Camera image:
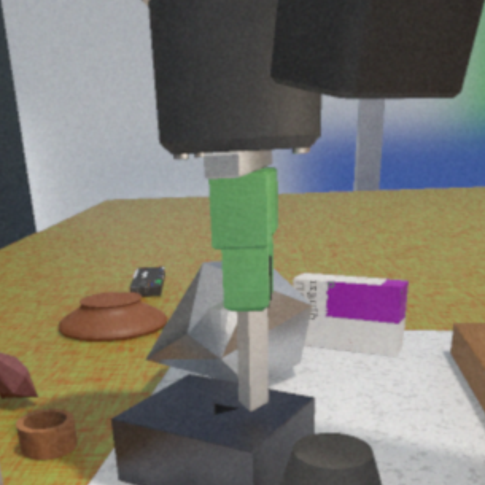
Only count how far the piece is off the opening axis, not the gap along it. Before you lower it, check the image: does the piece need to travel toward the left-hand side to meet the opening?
Yes
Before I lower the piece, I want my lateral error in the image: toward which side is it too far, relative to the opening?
The right.
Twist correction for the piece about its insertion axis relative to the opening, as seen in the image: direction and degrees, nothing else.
clockwise 22°
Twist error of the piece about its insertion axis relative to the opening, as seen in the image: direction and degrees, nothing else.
counterclockwise 22°
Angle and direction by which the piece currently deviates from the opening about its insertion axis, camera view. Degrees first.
22° counterclockwise
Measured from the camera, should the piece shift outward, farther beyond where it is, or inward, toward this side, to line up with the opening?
Outward
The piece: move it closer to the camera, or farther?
Farther
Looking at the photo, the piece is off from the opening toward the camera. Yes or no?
Yes
